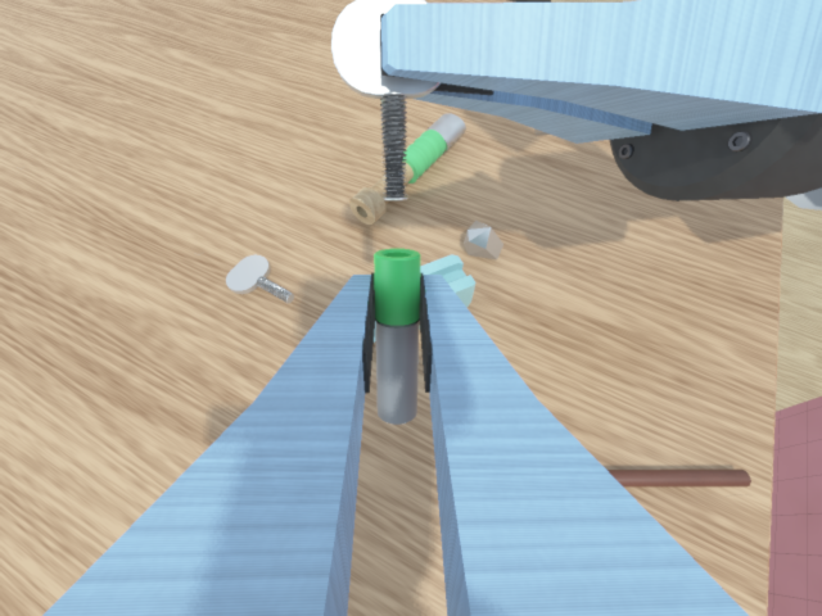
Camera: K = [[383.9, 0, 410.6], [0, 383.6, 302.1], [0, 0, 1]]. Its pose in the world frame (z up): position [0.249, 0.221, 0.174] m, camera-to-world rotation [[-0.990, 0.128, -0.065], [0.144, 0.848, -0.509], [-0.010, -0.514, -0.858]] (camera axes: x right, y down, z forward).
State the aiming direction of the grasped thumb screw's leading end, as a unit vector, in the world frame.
[0.10, 0.66, -0.75]
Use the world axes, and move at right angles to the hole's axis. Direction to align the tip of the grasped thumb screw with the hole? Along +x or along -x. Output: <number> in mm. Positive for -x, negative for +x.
0
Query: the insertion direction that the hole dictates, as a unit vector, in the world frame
[0.11, 0.61, -0.78]
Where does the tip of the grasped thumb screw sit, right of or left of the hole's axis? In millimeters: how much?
0 mm
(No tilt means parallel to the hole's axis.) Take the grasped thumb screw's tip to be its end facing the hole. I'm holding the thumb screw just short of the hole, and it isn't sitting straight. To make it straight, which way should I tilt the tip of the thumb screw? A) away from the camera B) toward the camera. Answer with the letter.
A
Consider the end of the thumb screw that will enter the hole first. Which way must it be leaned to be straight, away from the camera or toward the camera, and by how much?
Away from the camera, 3°
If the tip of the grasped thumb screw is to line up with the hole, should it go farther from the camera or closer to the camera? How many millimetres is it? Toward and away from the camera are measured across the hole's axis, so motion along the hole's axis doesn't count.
closer, 2 mm
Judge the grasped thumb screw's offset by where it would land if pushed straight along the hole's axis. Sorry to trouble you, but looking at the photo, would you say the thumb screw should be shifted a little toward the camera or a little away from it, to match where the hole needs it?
toward
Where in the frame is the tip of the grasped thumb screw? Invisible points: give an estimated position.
(395, 199)
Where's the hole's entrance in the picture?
(397, 253)
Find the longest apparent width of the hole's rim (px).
28 px
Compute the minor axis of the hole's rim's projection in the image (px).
7 px
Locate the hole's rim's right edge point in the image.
(411, 253)
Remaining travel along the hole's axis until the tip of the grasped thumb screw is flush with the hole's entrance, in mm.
12 mm
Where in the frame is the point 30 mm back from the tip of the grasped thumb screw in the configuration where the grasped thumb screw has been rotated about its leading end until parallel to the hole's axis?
(395, 47)
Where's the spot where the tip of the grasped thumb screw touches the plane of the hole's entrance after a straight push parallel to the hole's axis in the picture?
(395, 250)
